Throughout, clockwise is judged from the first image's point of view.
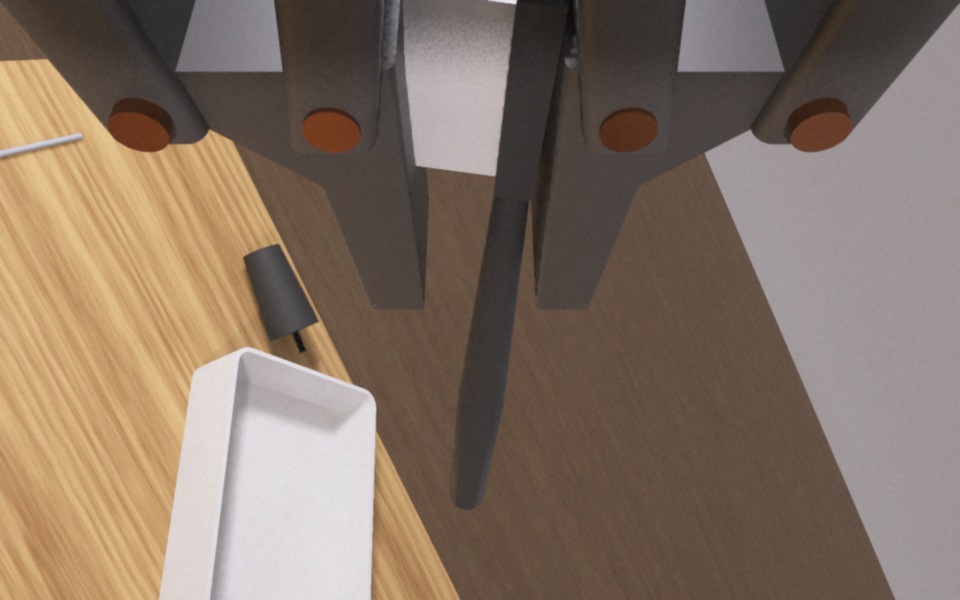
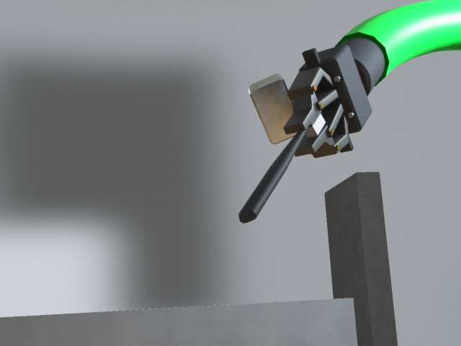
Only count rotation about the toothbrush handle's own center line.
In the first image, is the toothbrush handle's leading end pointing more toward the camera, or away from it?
Away
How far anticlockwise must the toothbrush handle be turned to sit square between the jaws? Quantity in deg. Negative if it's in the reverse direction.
+7
